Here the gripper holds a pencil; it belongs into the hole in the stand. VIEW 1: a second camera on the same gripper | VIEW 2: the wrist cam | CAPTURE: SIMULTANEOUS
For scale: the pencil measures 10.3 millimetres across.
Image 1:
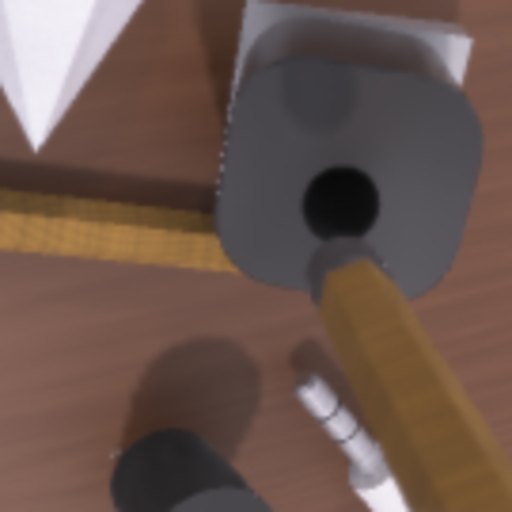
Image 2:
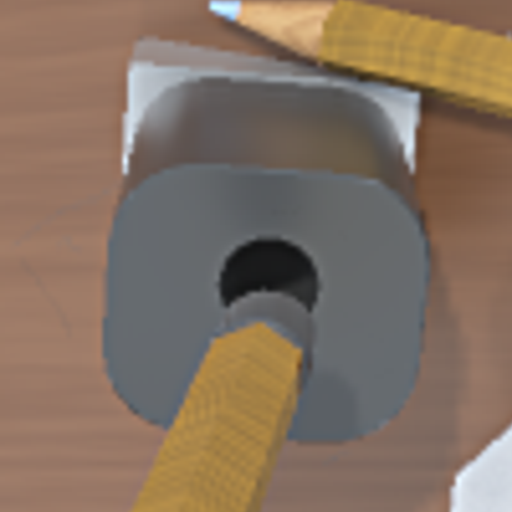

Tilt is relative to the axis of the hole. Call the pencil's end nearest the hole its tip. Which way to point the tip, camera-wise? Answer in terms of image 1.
Away from the camera.
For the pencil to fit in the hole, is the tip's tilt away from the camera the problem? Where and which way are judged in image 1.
No
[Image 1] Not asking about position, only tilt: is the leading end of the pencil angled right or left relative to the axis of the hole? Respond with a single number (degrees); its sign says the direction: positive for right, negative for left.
-8
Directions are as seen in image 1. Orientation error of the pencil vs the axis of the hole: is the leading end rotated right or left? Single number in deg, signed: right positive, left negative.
-8
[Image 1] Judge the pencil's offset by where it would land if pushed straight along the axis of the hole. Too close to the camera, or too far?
Too far.
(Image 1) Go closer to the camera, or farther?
Closer.
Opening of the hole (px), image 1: (340, 205)
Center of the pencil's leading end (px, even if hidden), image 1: (342, 272)
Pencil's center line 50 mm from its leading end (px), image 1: (430, 434)
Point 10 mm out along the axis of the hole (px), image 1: (342, 224)
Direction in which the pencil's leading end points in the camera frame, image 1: [-0.07, -0.52, 0.85]
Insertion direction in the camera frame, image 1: [0.07, -0.51, 0.86]
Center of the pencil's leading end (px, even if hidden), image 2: (270, 334)
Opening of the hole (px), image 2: (268, 285)
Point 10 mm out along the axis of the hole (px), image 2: (269, 315)
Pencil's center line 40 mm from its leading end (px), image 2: (203, 498)
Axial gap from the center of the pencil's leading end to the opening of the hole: 23 mm
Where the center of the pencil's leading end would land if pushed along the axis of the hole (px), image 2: (269, 262)
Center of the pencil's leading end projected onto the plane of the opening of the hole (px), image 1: (337, 224)
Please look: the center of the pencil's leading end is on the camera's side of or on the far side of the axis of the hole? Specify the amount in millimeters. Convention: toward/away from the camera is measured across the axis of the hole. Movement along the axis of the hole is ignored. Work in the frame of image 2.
Camera's side, 3 mm
